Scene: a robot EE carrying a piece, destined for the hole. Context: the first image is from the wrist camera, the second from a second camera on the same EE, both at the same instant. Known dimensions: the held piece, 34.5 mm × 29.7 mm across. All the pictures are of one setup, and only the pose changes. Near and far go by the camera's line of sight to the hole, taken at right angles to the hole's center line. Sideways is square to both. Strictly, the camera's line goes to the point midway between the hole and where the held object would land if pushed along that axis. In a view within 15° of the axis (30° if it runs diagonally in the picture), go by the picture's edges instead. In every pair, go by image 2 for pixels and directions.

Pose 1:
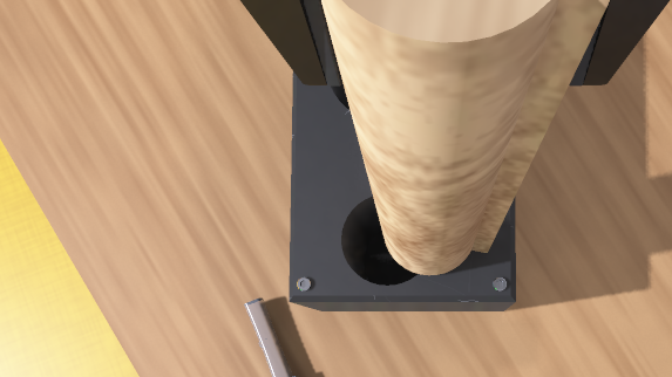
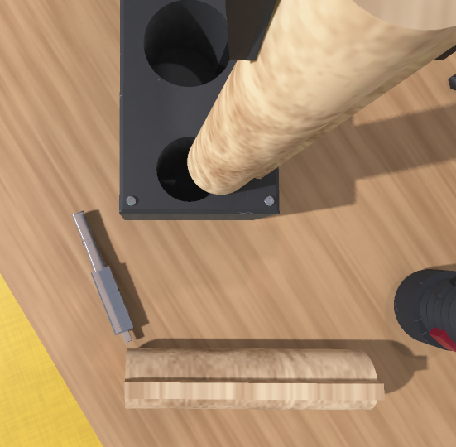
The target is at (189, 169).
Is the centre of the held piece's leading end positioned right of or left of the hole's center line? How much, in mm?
Right, 13.7 mm

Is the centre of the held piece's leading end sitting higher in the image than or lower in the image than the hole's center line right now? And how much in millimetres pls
Higher, 2.7 mm

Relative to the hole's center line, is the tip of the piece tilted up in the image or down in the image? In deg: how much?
Down, 4°

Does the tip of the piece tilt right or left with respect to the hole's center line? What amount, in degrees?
Left, 3°
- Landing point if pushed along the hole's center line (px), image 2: (219, 163)

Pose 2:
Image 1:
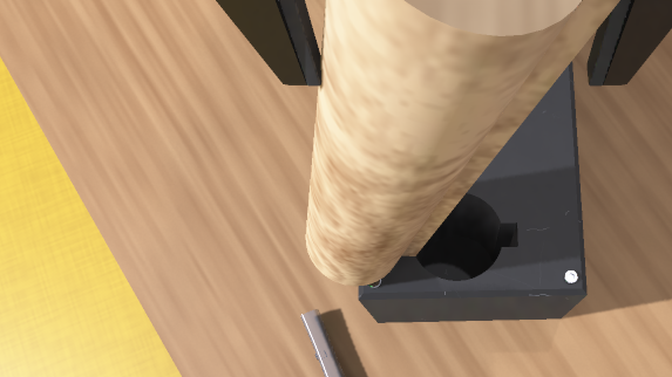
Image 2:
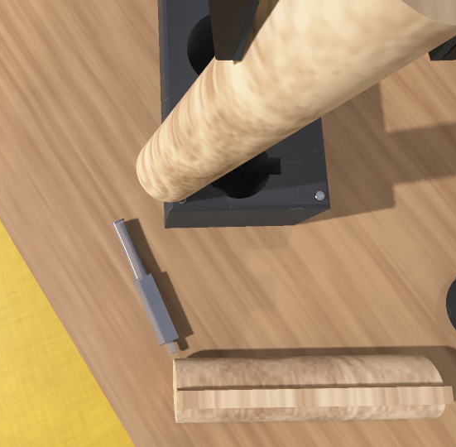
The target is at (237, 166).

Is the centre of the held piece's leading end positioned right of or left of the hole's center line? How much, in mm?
Left, 27.9 mm

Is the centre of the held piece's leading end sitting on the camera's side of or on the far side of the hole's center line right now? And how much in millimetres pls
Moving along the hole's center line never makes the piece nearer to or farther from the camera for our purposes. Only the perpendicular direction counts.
Camera's side, 16.4 mm

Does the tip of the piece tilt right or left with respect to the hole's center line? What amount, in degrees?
Left, 14°
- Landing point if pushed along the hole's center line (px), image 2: (167, 173)
